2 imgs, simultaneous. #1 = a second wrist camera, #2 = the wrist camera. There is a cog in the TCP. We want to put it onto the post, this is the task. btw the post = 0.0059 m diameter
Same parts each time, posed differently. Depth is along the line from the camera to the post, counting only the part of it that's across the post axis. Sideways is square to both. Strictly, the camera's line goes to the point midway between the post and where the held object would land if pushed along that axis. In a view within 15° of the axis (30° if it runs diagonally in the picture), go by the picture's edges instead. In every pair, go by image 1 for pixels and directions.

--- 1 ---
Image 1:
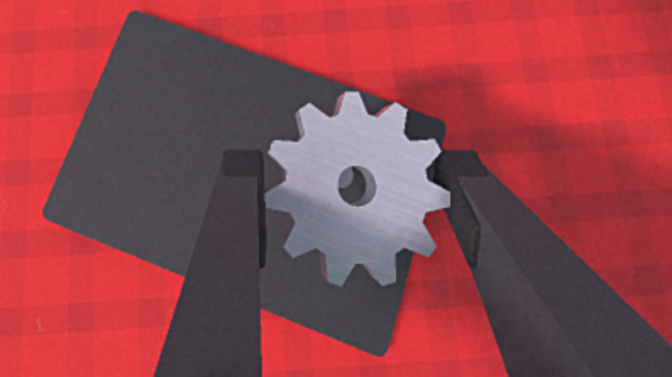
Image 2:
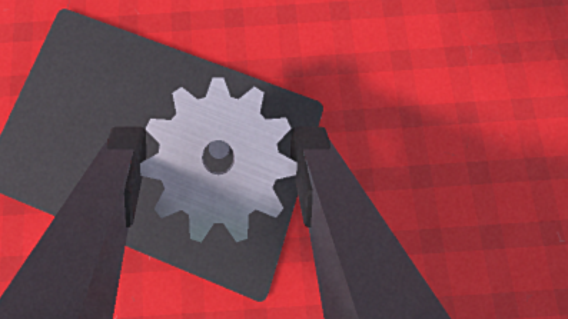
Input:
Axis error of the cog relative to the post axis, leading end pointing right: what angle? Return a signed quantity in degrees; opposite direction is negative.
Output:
-1
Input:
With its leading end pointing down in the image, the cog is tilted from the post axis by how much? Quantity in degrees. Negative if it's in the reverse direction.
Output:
-1
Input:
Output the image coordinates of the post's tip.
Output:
(341,174)

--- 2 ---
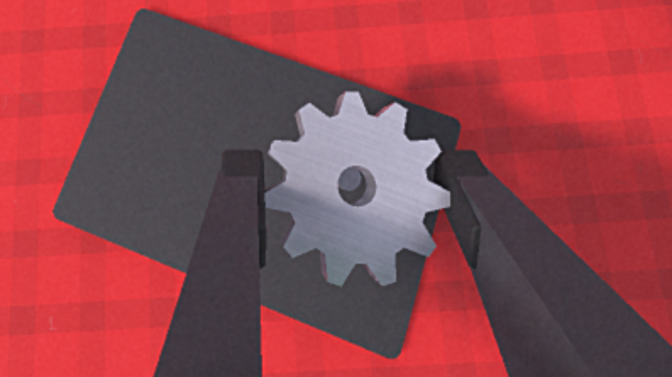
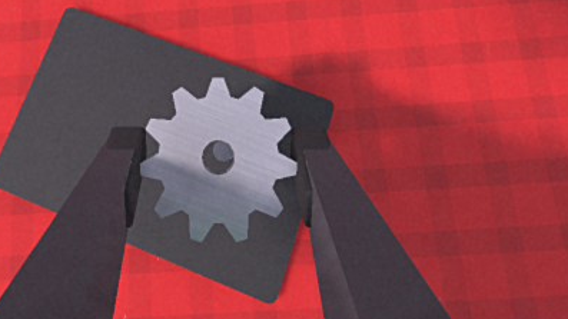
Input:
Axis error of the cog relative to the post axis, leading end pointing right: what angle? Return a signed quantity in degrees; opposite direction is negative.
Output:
-4
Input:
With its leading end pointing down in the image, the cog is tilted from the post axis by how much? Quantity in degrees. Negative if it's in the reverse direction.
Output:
0
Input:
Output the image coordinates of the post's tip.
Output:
(348,177)

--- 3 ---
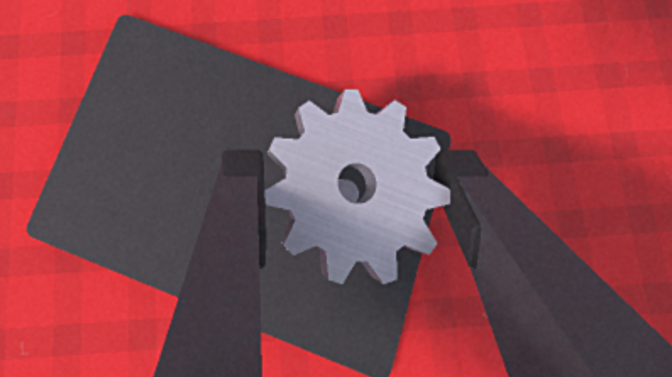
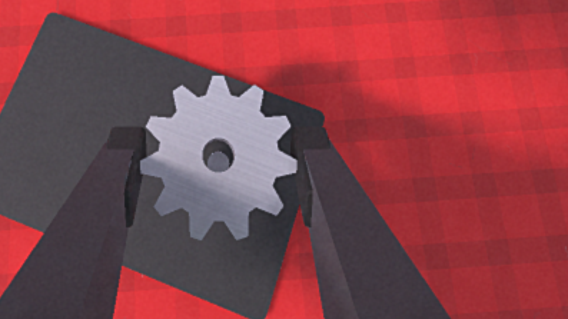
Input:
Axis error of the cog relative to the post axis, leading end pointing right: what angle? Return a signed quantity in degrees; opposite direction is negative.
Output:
0
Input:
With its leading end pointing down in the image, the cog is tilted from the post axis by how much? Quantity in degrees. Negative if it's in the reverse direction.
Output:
2
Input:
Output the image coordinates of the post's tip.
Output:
(345,193)

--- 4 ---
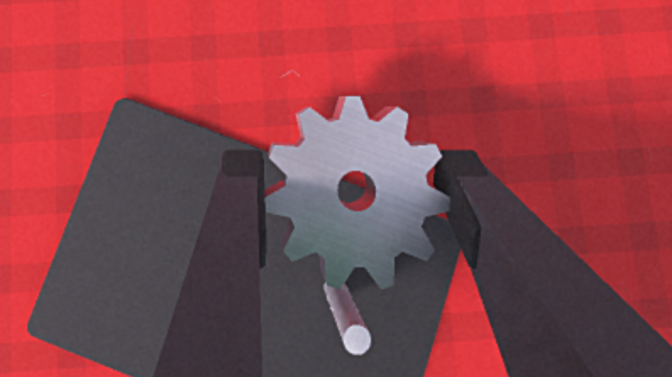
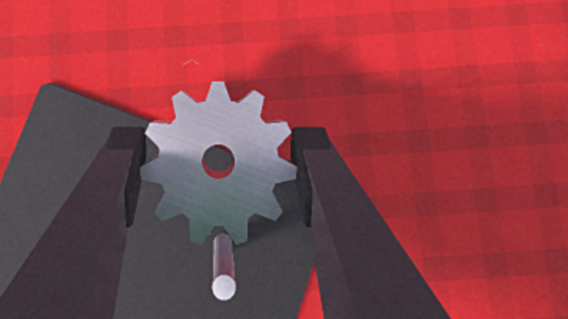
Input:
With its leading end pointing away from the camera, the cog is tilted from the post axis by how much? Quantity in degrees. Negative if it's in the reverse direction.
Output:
2
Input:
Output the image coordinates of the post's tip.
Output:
(357,339)
